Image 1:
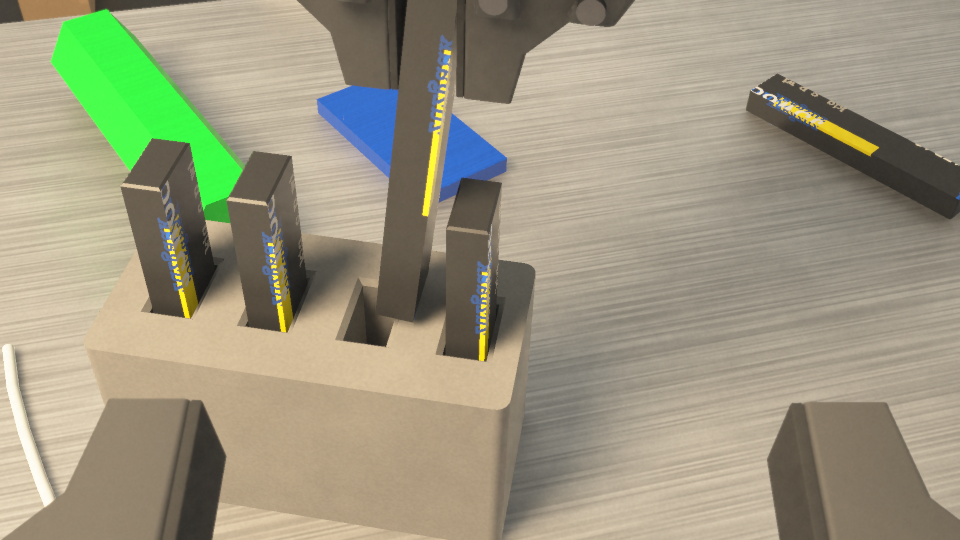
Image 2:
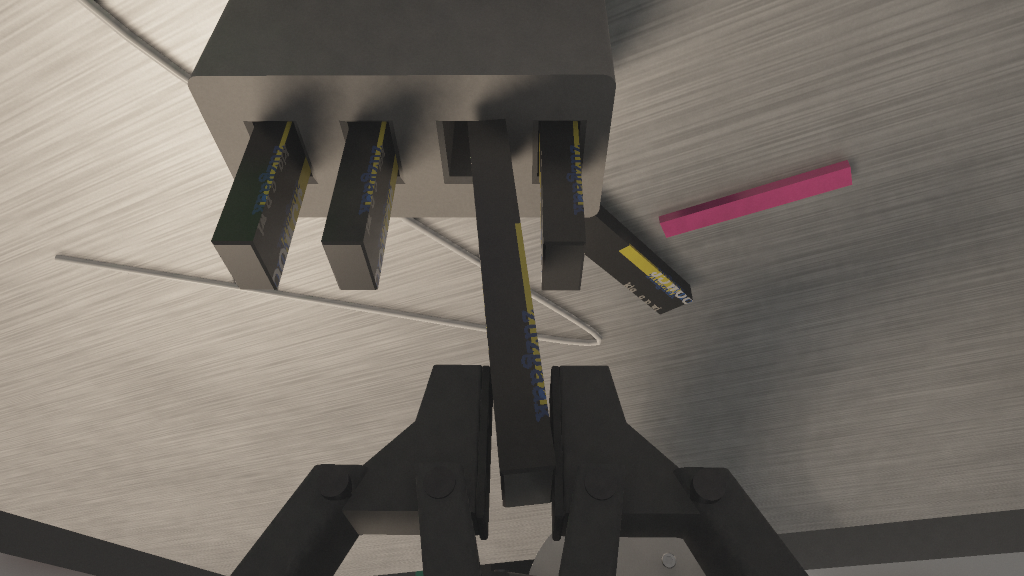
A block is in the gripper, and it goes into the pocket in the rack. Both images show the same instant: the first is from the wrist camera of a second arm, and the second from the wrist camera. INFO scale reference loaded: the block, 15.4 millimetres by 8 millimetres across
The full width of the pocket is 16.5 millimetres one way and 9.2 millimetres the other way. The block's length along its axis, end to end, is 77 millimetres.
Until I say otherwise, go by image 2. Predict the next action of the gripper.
Swing the block's tail end 6.6° to the left, pivoting on its tip. Move the block 4.8 mm to the left and 4.6 mm away from the viewer. Then slide it straight in.
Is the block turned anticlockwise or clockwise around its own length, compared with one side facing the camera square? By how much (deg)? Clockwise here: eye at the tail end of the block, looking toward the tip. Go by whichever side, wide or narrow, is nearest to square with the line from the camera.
Clockwise, 2.6°
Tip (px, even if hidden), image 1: (402, 294)
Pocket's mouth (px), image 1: (373, 311)
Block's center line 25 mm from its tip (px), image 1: (413, 206)
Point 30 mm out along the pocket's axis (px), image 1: (366, 202)
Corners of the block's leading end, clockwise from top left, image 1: (393, 267), (425, 274), (411, 322), (378, 314)
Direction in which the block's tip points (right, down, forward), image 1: [-0.14, 0.70, 0.70]
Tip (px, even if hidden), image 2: (487, 146)
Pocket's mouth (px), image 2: (465, 153)
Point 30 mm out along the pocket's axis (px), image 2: (457, 256)
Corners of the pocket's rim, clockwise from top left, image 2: (441, 124), (484, 124), (487, 180), (449, 180)
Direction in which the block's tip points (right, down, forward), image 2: [-0.10, -0.80, 0.59]
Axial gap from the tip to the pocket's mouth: 2.2 mm
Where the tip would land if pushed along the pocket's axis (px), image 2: (488, 140)
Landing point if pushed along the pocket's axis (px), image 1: (402, 301)
